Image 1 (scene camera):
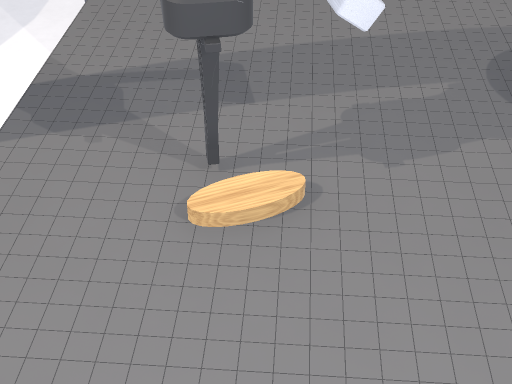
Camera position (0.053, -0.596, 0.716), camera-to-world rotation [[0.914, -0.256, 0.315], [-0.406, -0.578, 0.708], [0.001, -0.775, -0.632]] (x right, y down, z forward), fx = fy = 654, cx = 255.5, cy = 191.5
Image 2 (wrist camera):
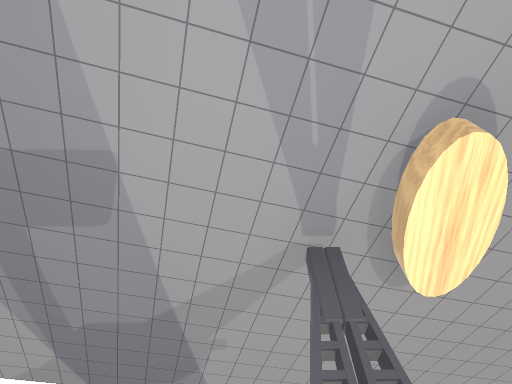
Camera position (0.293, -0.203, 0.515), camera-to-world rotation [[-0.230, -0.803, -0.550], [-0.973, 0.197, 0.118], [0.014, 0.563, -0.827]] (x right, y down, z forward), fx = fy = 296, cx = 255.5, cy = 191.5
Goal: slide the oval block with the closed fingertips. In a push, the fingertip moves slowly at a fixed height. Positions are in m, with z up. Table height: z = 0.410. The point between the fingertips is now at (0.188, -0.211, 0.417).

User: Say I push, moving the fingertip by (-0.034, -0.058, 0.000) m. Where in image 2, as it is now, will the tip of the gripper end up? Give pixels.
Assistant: (443, 280)

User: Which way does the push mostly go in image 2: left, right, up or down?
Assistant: right

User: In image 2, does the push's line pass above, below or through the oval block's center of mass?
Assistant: Below it

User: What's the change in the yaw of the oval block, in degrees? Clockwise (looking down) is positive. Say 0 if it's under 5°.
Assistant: -24

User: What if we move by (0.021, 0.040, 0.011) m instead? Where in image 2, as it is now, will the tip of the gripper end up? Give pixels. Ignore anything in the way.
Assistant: (224, 253)

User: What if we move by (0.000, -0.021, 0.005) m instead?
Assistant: (372, 252)
